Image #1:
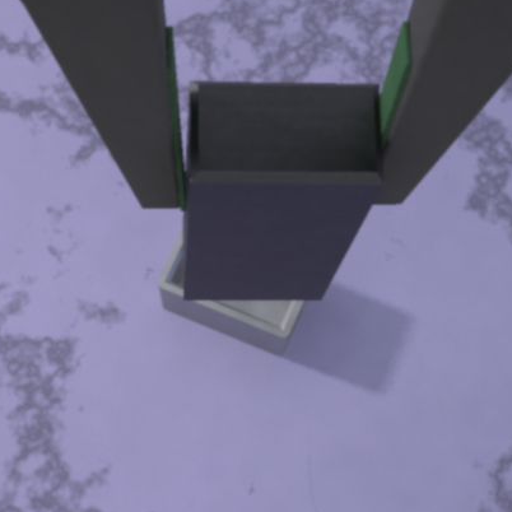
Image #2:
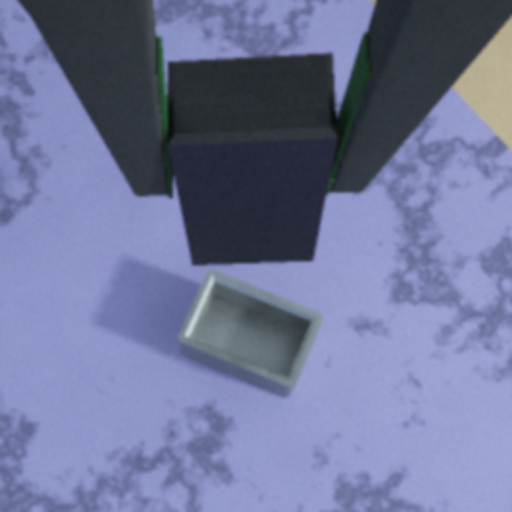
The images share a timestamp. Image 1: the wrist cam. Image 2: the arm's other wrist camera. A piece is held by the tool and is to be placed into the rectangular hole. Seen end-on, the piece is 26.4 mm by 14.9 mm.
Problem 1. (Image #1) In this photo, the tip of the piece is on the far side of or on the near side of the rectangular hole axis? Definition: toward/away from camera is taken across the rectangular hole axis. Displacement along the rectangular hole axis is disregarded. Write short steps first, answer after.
Image #1: leading end at (251, 265), rectangular hole at (238, 271)
Image #2: leading end at (251, 233), rectangular hole at (250, 327)
Let g be the gap along the axis, d the offset away from image #1's camera, and s the offset to the right in image #1
s ≈ 2.5 mm
In image #1 it looks 1.3 mm out along the axis: 0.36 g + 0.93 d - 0.01 s = 1.3
In image #2 it looks 20.2 mm out along the axis: 0.27 g - 0.95 d - 0.13 s = 20.2
Solving: g = 34.3 mm, d = -11.9 mm
Answer: Near side

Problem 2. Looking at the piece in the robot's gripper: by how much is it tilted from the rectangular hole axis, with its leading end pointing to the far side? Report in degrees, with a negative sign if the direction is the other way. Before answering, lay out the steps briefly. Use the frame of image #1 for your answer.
Leading end at (251, 265)
50 mm back along its center line: (283, 142)
If it were straight, that would be at (262, 133)
The difference has a component of 7.2 px to the near side
At about 6.57 px/mm, that's 7.2 / 6.57 = 1.1 mm
Its upper end leans asin(1.1 / 50) = 1° that way, so its leading end points to the far side
Answer: 1

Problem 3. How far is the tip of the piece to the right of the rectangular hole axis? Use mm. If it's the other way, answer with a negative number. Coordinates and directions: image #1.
2.5

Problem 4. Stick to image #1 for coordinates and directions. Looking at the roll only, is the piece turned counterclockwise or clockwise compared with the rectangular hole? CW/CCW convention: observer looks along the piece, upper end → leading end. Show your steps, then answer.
Across its leading end, its midline runs from (189, 265) to (312, 265)
Matched to the rectangular hole, that would run from (194, 241) to (308, 290)
So it's rolled about 24° counterclockwise
Answer: Counterclockwise

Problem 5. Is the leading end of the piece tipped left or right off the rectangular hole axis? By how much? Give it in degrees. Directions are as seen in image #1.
Left, 3 deg
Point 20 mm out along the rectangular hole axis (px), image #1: (240, 237)
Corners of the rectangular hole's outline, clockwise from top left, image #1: (198, 219), (307, 263), (280, 325), (170, 279)
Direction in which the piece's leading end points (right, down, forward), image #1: [-0.05, 0.16, 0.99]
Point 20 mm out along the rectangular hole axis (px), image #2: (255, 305)
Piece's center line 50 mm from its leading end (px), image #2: (250, 108)
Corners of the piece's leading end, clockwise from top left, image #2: (197, 210), (305, 205), (307, 258), (197, 262)
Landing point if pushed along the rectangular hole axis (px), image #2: (244, 283)
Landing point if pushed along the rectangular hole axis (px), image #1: (246, 320)
